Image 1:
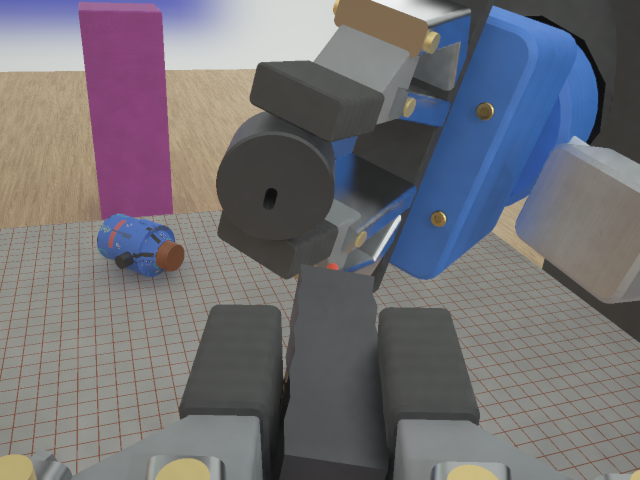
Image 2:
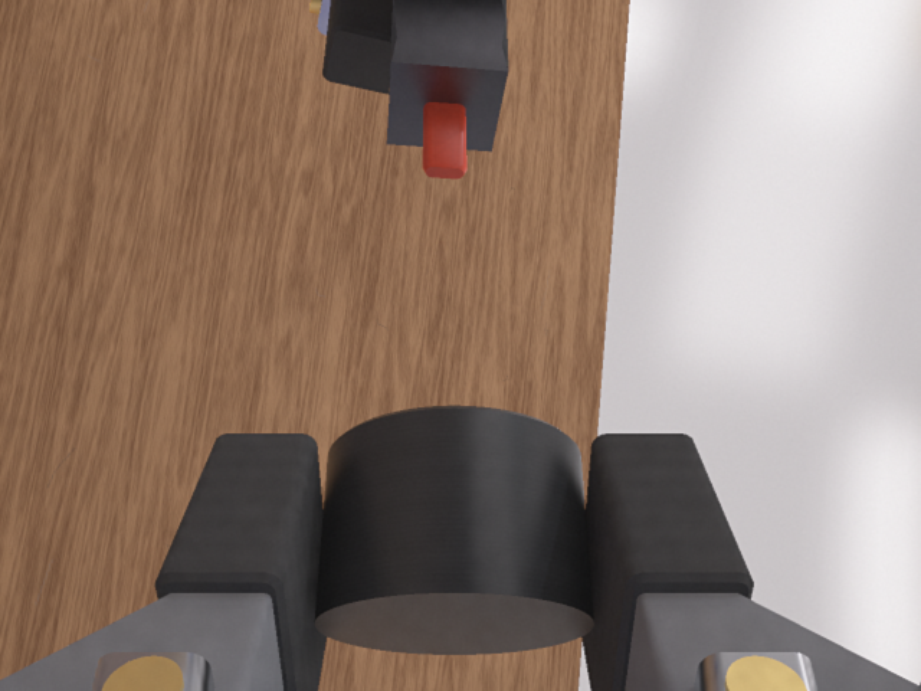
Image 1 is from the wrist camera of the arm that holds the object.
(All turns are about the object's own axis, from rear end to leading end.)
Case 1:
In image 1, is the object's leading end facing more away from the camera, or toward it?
away

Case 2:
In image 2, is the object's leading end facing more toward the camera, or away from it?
toward

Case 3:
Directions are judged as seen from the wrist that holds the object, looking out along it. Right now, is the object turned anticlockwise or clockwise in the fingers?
clockwise
